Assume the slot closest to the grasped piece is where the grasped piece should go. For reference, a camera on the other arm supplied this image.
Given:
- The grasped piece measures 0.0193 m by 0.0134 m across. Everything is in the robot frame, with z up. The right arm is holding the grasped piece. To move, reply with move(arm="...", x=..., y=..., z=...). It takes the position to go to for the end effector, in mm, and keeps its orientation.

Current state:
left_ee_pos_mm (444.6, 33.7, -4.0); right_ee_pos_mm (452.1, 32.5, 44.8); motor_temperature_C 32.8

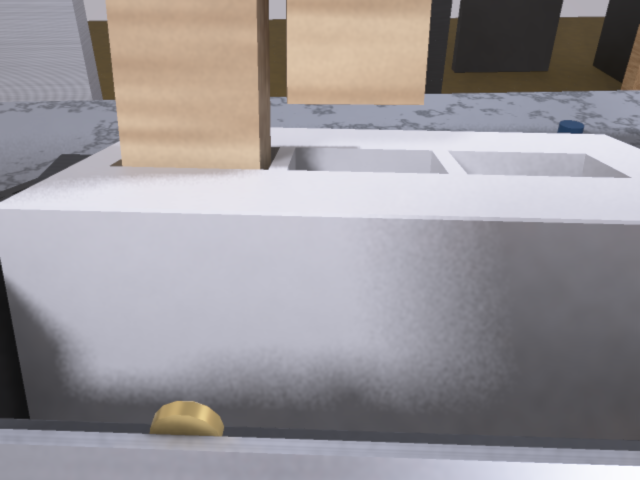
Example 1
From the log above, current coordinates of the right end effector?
(452.1, 32.5, 44.8)

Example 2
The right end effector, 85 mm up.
move(arm="right", x=452.1, y=32.5, z=129.8)
